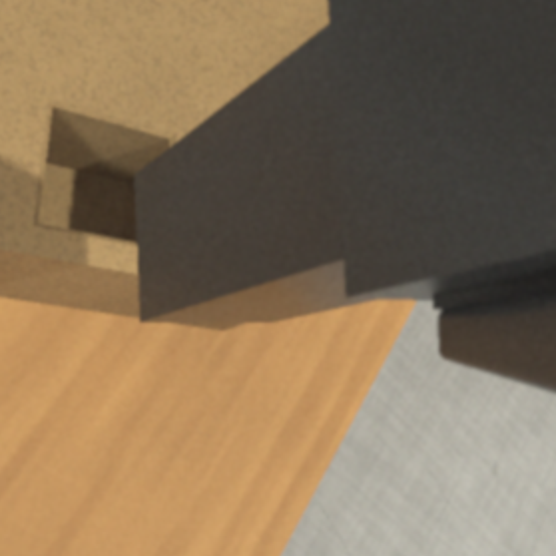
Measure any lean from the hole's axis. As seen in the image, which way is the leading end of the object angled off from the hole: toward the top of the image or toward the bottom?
top
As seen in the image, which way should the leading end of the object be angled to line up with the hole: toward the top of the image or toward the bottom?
bottom
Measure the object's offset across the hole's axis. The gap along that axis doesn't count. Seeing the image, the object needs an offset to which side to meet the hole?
The left
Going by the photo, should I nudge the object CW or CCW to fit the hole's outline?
Nudge it 8.3° CW.
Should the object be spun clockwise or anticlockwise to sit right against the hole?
clockwise
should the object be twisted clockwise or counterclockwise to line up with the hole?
clockwise
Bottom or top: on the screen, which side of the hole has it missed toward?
bottom
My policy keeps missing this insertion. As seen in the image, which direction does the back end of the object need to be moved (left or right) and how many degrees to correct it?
Left, 2.7 degrees
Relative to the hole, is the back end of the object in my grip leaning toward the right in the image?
Yes
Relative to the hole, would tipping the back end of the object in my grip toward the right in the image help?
No
